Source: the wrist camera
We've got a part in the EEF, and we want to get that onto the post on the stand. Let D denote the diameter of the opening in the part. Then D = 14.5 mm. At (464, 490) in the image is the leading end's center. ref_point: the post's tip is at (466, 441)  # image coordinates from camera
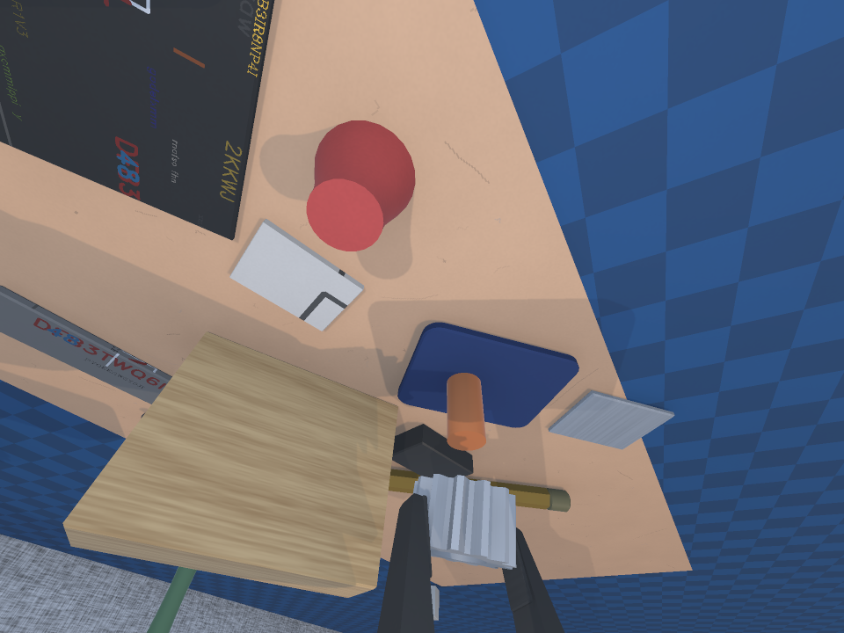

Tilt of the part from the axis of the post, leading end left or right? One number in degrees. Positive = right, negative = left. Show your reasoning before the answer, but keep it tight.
Leading end at (464, 490)
10 mm back along its center line: (460, 529)
If it were straight, that would be at (465, 529)
The difference has a component of 4.7 px left
At about 3.73 px/mm, that's 4.7 / 3.73 = 1.3 mm
Its tail end leans asin(1.3 / 10) = 7° that way, so its leading end points right
Answer: 7
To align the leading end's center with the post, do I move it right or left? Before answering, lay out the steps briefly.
Leading end at (464, 490), post at (466, 441)
Gap along the axis ≈ 14.3 mm
Pushed straight on, it lands at (462, 444)
Its miss has a component of 4.4 px left
Scale that way ≈ 3.16 px/mm
Offset = 4.4 / 3.16 = 1.4 mm
Answer: Right
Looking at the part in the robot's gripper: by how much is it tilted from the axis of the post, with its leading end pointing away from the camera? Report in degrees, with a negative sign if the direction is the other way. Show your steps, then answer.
If it were straight, the part would be seen about 68° from end-on
It's seen about 77° from end-on
Its tail end leans 77 - 68 = 9° away from the camera, so its leading end points towards the camera
Answer: -9
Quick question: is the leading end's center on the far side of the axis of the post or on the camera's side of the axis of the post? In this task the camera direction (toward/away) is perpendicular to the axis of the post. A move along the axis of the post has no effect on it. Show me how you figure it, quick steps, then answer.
Leading end at (464, 490), post at (466, 441)
Gap along the axis ≈ 14.3 mm
Pushed straight on, it lands at (462, 444)
Its miss has a component of 2.9 px away from the camera
Scale that way ≈ 1.59 px/mm
Offset = 2.9 / 1.59 = 1.8 mm
Answer: Far side
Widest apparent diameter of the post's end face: 39 px
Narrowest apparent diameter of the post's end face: 20 px
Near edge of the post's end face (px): (466, 430)
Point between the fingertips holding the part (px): (462, 516)
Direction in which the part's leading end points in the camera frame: [0.17, -0.76, 0.62]
